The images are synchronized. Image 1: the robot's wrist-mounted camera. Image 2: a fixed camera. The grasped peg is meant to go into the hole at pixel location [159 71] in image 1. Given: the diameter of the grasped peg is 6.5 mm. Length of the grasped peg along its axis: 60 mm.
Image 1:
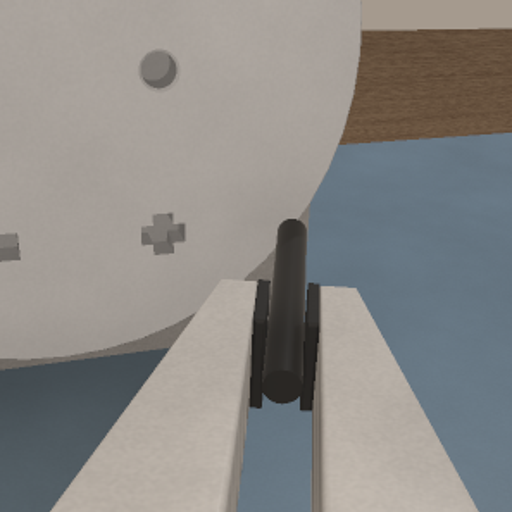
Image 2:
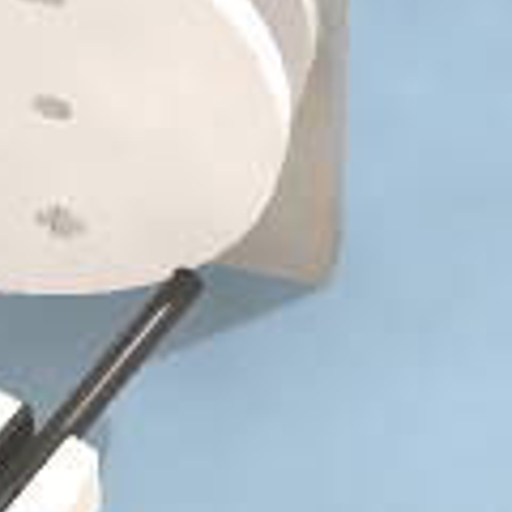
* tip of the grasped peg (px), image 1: [292, 232]
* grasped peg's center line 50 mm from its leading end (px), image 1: [284, 353]
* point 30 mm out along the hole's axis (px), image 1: [198, 116]
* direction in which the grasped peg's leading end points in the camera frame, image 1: [0.01, -0.53, 0.85]
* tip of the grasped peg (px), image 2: [190, 279]
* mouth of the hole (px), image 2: [51, 110]
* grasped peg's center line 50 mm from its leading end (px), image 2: [21, 481]
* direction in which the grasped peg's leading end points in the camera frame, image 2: [0.56, -0.57, 0.60]
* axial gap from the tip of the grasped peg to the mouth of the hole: 7.2 mm
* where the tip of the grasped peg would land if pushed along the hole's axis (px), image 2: [200, 246]
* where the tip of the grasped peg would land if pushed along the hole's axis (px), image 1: [281, 219]
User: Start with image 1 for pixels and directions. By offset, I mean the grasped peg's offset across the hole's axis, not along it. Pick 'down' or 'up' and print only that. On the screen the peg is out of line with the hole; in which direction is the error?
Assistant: down
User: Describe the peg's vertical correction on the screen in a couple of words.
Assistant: Move it up
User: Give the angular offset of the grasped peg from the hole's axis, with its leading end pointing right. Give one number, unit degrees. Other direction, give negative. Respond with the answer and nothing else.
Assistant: 21
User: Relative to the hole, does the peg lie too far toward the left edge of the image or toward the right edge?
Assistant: It lies too far toward the right edge.
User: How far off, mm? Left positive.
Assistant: -24.3 mm
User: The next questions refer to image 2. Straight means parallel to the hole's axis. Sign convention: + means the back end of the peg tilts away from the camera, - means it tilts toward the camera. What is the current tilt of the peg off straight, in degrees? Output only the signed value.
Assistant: +5
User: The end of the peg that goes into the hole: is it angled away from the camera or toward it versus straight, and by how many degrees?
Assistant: Toward the camera, 5°
